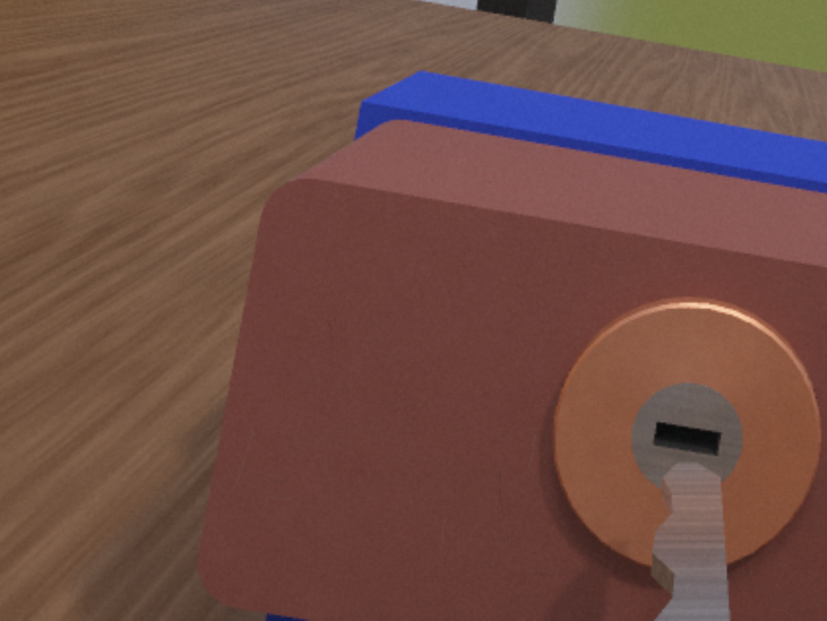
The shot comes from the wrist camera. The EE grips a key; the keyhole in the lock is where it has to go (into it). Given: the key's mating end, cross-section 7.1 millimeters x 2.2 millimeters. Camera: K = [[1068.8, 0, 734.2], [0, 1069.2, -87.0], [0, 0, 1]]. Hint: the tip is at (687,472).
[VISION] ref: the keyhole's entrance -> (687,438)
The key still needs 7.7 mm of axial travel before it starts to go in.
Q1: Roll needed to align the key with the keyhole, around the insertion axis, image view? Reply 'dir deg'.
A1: cw 9

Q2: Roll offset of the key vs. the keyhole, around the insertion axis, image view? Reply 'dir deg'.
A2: ccw 9

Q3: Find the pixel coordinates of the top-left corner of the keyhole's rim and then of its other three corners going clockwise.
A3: (656,421), (721,432), (717,456), (652,445)

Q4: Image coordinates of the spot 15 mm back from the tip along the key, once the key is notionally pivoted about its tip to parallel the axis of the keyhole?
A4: (684,553)

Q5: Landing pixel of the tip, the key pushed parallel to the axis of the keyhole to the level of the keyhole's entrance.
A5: (688,438)

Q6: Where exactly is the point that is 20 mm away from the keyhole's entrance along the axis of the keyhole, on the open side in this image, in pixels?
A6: (683,537)

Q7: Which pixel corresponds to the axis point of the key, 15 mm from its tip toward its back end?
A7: (687,554)

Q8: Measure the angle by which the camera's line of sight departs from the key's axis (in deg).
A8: 27

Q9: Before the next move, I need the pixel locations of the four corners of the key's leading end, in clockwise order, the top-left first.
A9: (677,462), (697,462), (696,482), (677,482)

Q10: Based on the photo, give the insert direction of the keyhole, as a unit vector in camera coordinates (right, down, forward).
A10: [-0.03, 0.01, 1.00]
